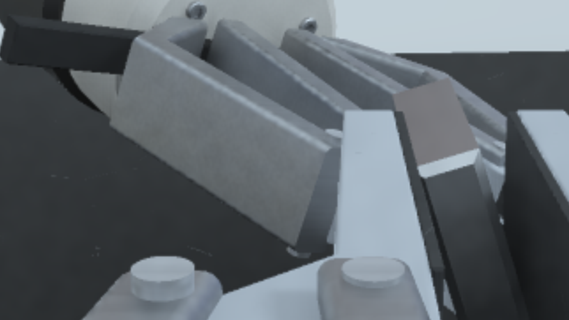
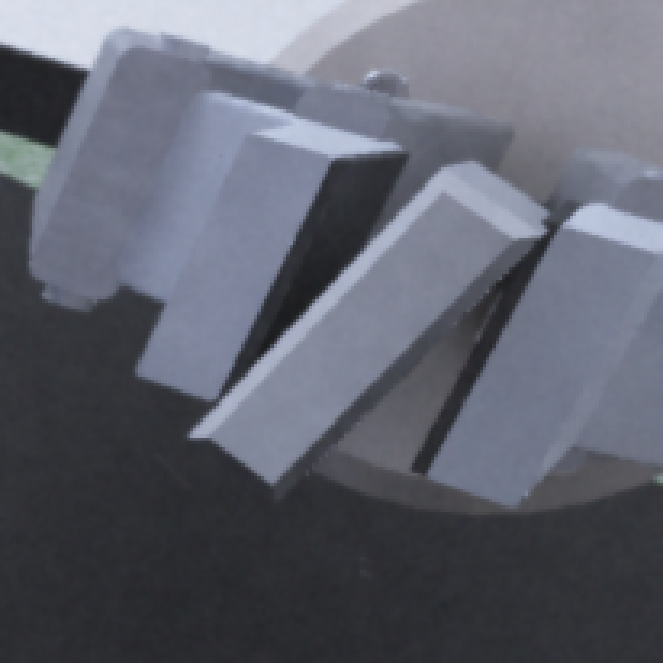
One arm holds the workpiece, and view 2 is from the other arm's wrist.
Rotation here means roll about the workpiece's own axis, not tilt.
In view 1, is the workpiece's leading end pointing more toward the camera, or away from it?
away
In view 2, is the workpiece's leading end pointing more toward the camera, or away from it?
toward
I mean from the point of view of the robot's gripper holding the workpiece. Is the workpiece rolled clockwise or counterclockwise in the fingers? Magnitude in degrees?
counterclockwise, 17 deg
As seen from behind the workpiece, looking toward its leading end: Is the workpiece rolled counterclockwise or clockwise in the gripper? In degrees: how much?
counterclockwise, 17 deg
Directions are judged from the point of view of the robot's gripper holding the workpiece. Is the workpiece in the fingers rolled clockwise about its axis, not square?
no
